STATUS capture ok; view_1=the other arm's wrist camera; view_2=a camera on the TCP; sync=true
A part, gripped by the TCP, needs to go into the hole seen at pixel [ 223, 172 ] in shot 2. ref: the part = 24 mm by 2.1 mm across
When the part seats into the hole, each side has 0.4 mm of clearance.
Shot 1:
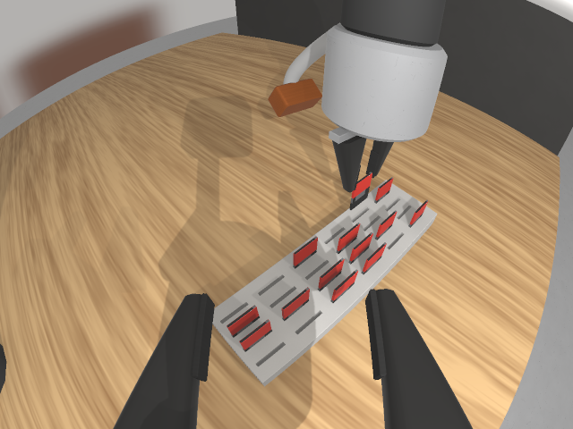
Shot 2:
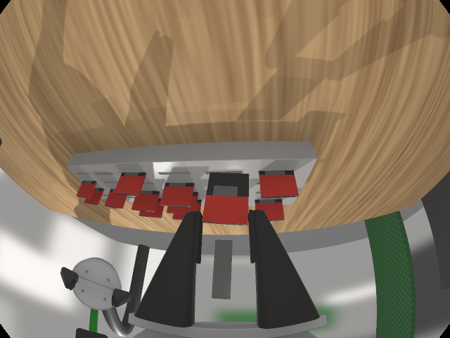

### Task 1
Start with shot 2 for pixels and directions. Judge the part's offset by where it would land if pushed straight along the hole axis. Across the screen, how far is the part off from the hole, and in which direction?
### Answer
3.8 mm to the right
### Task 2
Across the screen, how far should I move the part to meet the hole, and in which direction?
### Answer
3.8 mm to the left
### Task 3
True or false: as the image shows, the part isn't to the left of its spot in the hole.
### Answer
True
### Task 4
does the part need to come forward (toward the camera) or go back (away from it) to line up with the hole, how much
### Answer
back, 7.8 mm
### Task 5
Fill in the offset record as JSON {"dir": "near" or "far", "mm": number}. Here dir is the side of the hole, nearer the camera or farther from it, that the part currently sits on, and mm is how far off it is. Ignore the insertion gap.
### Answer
{"dir": "near", "mm": 7.8}
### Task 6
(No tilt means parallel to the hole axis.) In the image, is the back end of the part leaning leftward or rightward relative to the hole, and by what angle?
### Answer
Leftward, 3°
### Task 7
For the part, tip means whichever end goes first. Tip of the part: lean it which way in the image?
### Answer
Left
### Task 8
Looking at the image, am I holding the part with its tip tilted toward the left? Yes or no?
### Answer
No
